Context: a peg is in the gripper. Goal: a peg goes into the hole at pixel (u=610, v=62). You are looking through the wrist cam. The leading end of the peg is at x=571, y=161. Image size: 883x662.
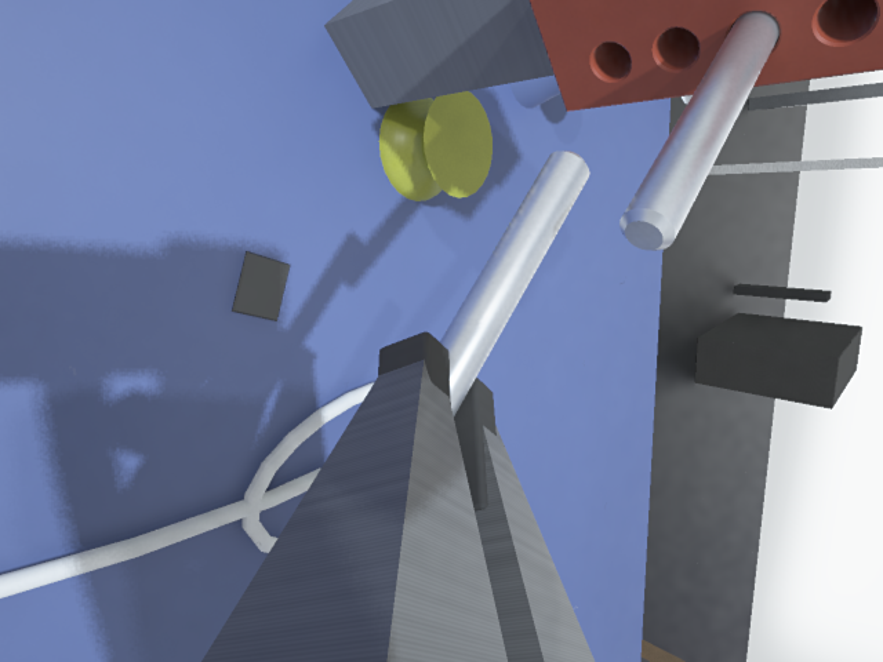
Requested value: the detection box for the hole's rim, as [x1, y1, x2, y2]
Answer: [591, 43, 629, 81]
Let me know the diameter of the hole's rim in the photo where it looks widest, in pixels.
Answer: 40 px
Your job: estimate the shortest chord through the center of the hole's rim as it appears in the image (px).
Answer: 36 px
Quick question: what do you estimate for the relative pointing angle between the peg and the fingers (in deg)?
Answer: 37 deg
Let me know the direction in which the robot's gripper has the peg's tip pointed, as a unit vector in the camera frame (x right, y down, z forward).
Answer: [0.50, -0.84, 0.24]
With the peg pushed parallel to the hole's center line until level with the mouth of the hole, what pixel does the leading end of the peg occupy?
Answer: x=643, y=56
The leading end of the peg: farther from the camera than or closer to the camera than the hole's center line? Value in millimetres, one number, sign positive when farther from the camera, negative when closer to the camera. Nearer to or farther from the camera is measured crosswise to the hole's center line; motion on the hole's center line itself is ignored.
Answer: -5.5
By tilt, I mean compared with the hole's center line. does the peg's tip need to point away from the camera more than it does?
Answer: yes
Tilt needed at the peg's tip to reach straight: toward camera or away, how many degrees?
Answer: Away, 11°
